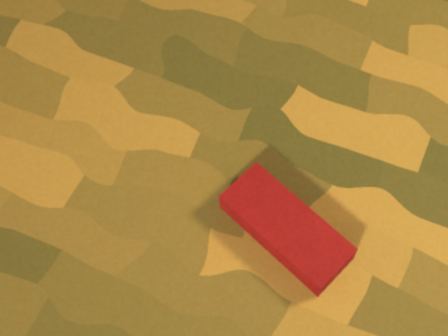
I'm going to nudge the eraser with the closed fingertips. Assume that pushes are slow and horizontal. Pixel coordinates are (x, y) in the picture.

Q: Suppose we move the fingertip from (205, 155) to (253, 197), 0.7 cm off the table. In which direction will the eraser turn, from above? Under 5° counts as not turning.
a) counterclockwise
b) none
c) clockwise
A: b
